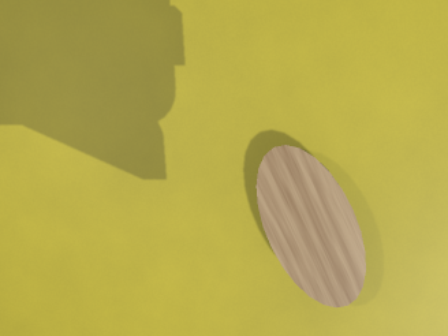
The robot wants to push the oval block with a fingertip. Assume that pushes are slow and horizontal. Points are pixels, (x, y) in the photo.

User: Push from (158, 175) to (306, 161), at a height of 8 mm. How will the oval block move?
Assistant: It slides, and turns clockwise by about 30° (seen from above).
